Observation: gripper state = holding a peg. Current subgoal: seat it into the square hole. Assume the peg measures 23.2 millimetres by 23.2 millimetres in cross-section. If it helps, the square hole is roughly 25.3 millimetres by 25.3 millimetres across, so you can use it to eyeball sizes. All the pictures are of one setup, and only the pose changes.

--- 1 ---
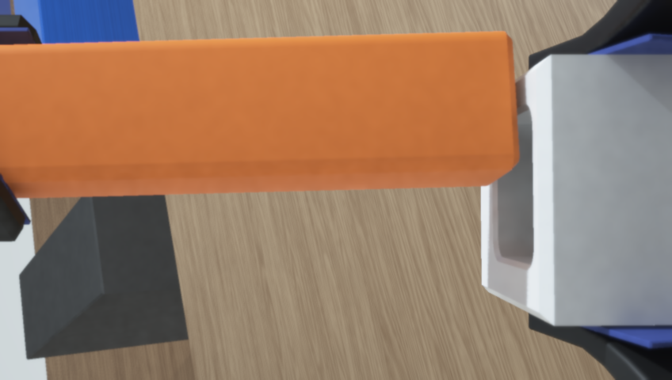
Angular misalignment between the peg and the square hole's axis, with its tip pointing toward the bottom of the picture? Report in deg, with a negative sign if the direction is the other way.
-1
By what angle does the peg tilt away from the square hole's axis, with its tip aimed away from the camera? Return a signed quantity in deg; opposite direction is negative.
-1
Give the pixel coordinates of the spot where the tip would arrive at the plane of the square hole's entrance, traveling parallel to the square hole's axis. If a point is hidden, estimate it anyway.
(508, 113)

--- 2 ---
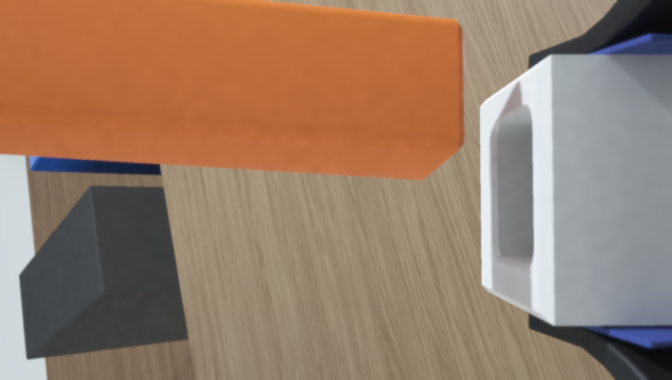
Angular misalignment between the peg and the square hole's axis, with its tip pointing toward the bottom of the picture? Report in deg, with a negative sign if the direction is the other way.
4
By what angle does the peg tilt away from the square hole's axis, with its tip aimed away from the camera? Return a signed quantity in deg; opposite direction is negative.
8
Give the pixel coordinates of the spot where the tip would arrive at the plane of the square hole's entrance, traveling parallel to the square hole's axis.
(507, 104)

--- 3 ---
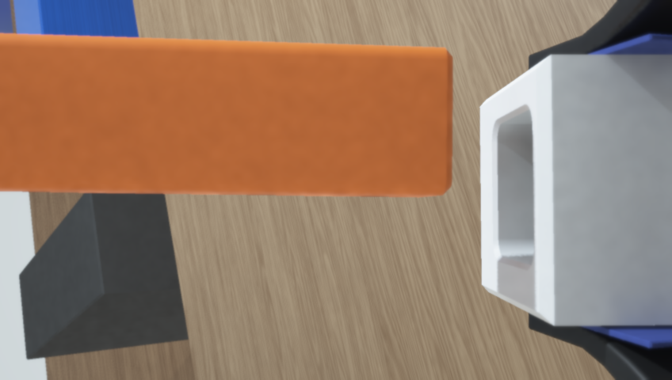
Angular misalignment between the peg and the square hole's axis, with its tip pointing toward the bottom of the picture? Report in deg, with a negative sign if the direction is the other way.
1
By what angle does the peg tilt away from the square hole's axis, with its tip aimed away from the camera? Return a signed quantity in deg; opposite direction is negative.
4
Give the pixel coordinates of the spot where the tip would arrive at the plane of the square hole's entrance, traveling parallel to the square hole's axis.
(515, 128)

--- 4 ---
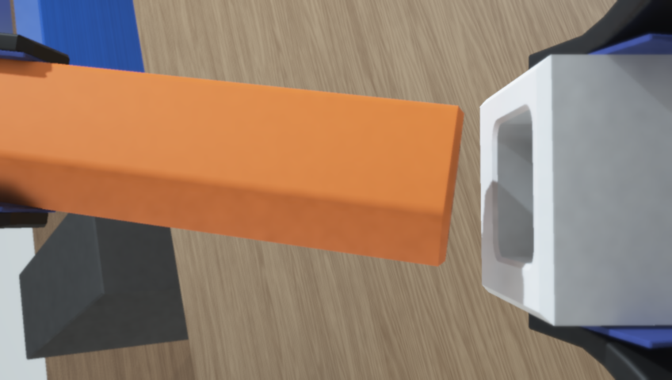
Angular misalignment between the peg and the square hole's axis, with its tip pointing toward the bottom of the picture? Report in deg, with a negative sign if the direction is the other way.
8
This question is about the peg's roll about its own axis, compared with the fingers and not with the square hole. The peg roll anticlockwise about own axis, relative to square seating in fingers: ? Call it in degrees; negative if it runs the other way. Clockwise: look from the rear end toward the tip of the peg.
25
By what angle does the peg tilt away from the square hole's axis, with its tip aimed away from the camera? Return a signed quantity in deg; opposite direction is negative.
-11
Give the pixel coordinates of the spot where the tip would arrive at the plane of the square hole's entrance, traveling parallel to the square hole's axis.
(503, 189)
